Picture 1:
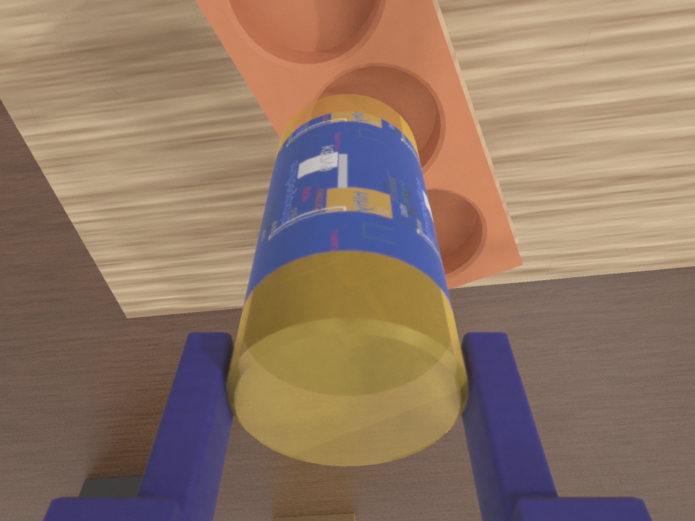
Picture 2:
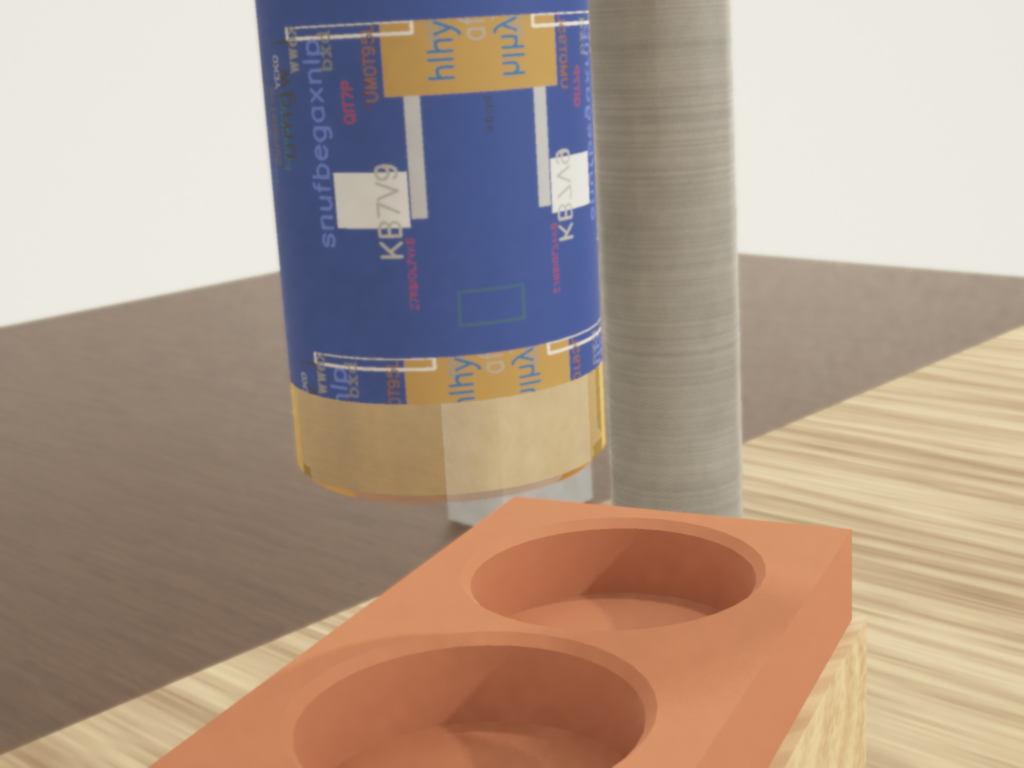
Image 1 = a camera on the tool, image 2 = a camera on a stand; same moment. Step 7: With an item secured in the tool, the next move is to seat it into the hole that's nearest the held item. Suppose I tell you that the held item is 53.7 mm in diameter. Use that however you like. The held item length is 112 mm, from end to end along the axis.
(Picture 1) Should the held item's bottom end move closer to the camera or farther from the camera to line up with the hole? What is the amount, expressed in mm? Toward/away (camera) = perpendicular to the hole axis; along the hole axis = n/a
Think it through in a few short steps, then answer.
Picture 1: leading end at (347, 159), hole at (375, 134)
Picture 2: leading end at (452, 457), hole at (468, 708)
Let g be the gap along the axis, d the offset away from picture 1's camera, and s the offset to the right in picture 1
s ≈ -12.1 mm
In picture 1 it looks 8.3 mm out along the axis: 0.44 g + 0.89 d + 0.05 s = 8.3
In picture 2 it looks 43.1 mm out along the axis: 0.89 g - 0.28 d - 0.34 s = 43.1
Solving: g = 40.6 mm, d = -10.1 mm
So: farther, 10.1 mm

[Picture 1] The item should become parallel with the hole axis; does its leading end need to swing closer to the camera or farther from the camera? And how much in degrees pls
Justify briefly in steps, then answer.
If it were straight, the item would be seen about 29° from end-on
It's seen about 29° from end-on
Its back end leans 29 - 29 = 0°
So: 0°

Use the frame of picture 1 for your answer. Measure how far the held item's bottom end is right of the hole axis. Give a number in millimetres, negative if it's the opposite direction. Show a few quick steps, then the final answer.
Leading end at (347, 159), hole at (375, 134)
Gap along the axis ≈ 40.3 mm
Pushed straight in, it lands at (347, 114)
Its miss has a component of 26.7 px left
Scale that way ≈ 2.21 px/mm
Offset = 26.7 / 2.21 = 12.1 mm
So: -12.1
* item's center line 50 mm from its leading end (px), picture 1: (347, 237)
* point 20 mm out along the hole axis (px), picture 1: (376, 155)
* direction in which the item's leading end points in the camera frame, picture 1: [0.00, -0.64, 0.77]
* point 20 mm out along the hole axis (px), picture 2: (461, 599)
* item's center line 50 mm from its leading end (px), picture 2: (433, 170)
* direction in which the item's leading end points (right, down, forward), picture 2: [0.05, 0.97, 0.24]
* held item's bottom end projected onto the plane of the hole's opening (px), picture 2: (466, 669)

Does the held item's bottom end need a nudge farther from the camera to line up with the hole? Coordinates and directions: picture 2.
no

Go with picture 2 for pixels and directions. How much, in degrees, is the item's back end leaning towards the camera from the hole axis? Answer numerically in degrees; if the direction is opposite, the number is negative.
0
